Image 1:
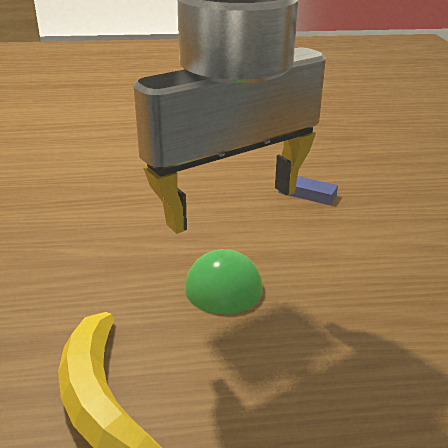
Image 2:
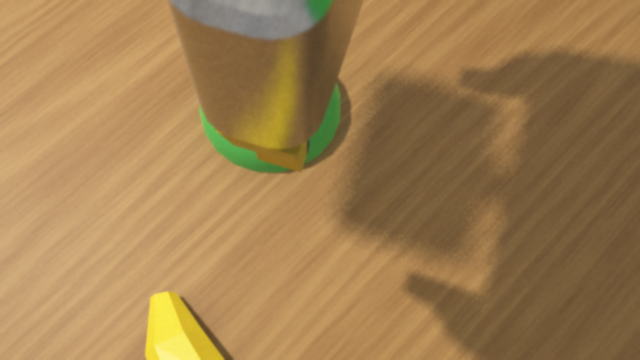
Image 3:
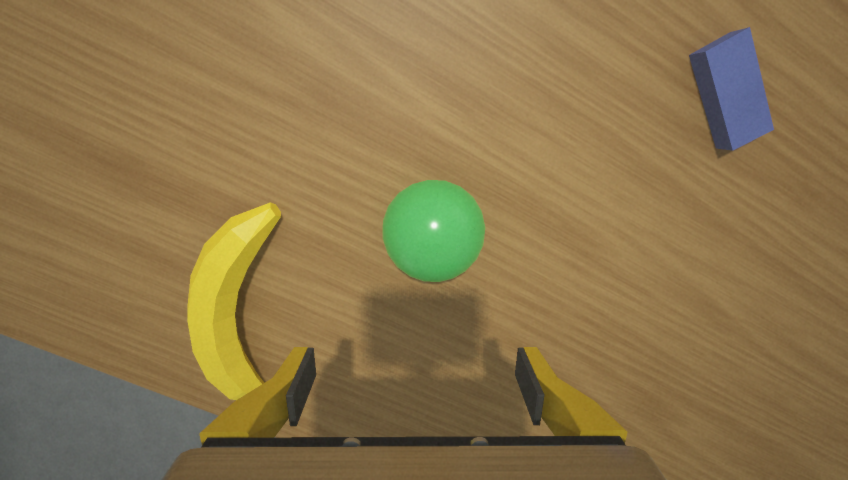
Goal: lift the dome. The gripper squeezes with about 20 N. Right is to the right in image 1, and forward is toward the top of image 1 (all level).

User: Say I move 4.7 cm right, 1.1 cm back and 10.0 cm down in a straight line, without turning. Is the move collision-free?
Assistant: No.
